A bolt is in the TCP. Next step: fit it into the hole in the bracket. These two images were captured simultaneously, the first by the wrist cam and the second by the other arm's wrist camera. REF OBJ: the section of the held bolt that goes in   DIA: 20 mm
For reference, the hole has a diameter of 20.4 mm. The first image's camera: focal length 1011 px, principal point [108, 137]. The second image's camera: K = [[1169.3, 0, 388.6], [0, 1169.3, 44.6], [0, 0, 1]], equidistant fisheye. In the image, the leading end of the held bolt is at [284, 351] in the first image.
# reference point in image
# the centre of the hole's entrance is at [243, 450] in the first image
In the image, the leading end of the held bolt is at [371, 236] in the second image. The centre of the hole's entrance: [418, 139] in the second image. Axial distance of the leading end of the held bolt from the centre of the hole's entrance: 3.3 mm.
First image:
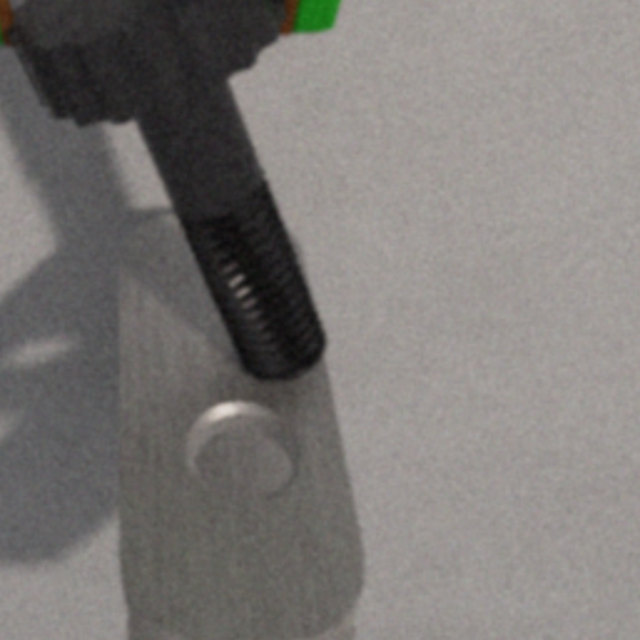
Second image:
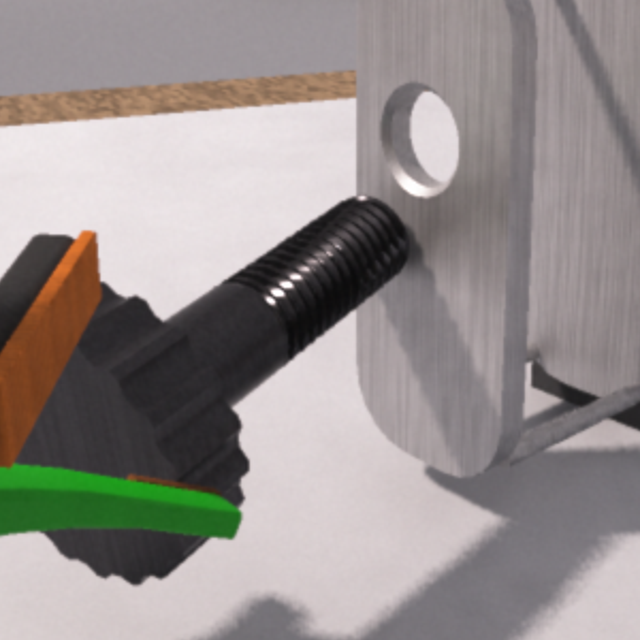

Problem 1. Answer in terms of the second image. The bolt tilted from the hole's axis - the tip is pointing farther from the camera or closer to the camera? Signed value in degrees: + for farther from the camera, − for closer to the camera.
15
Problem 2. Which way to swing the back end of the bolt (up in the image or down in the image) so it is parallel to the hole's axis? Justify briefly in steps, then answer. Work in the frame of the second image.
Tip at [371, 236]
50 mm back along its center line: [230, 340]
If it were straight, that would be at [168, 287]
The difference has a component of 62.2 px down in the image
At about 5.39 px/mm, that's 62.2 / 5.39 = 11.5 mm
Its back end leans asin(11.5 / 50) = 13° that way, so its tip points up in the image
=> Up
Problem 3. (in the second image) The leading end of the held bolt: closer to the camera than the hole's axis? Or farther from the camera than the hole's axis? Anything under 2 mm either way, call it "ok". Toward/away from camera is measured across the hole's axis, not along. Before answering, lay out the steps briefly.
The second image: tip at [371, 236], hole at [418, 139]
The first image: tip at [284, 351], hole at [243, 450]
Let g be the gap along the axis, d the offset away from the second image's camera, and s the offset downward in the second image
s ≈ 17.3 mm
In the second image it looks 13.9 mm out along the axis: 0.75 g + 0.66 d - 0.03 s = 13.9
In the first image it looks 7.8 mm across the axis (right is positive): 0.88 d - 0.47 s = 7.8
Solving: g = 3.3 mm, d = 18.1 mm
=> Farther
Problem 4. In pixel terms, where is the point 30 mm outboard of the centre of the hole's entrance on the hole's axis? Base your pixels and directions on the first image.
[248, 352]
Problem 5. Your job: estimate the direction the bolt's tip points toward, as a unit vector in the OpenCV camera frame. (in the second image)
[0.50, -0.25, 0.83]
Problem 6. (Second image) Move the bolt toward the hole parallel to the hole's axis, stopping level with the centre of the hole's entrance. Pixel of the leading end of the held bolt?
[383, 233]
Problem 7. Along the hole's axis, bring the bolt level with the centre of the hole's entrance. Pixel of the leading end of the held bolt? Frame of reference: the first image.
[283, 361]
